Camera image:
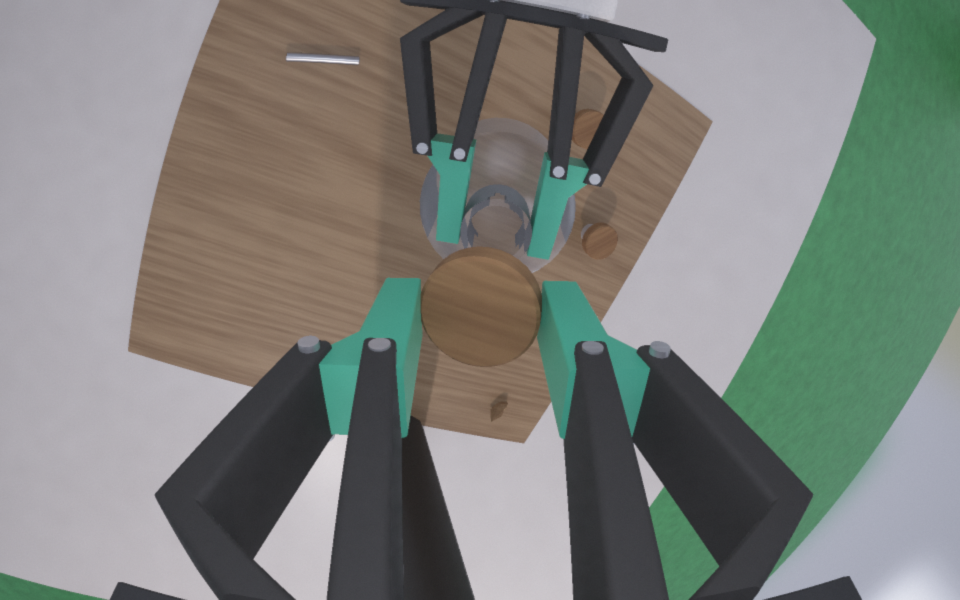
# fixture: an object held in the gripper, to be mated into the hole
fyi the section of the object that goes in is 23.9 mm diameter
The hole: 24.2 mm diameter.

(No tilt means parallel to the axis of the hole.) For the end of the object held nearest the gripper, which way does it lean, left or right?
left
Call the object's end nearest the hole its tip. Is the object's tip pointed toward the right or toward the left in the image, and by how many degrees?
Toward the right, 8°
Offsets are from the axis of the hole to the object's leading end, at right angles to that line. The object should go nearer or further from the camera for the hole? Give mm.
Further, 4 mm.
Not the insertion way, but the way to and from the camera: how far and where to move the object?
4 mm farther from the camera
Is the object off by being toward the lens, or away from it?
Toward the lens, 4 mm.
